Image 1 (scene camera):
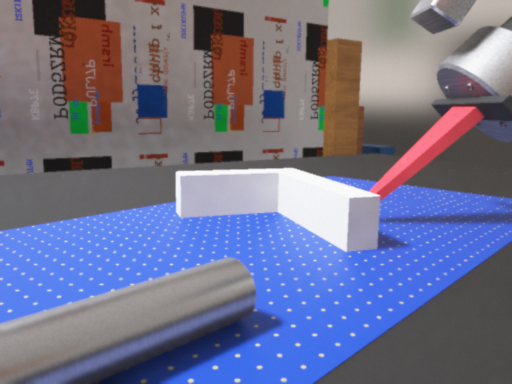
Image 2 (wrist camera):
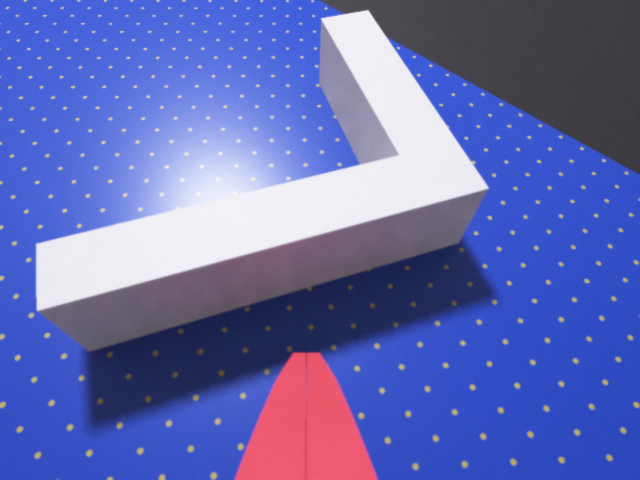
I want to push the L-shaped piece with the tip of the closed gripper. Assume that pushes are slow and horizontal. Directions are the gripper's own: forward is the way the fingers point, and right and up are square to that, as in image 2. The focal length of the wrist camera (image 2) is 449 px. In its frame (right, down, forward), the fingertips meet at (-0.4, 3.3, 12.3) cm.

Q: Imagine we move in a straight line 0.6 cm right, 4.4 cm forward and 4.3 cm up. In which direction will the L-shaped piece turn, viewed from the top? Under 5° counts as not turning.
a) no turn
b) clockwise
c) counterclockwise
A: a
